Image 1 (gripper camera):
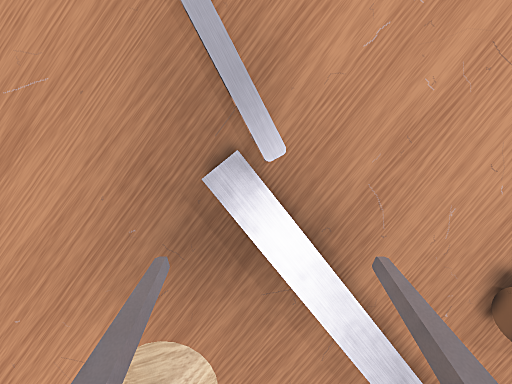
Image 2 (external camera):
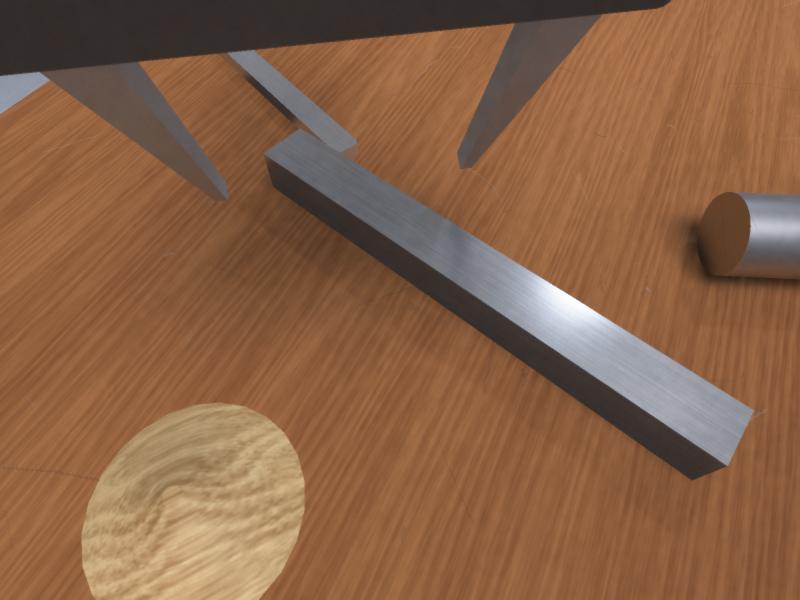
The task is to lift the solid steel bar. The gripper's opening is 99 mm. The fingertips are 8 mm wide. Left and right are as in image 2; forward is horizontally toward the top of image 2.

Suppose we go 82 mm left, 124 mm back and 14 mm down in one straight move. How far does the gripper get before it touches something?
All the way
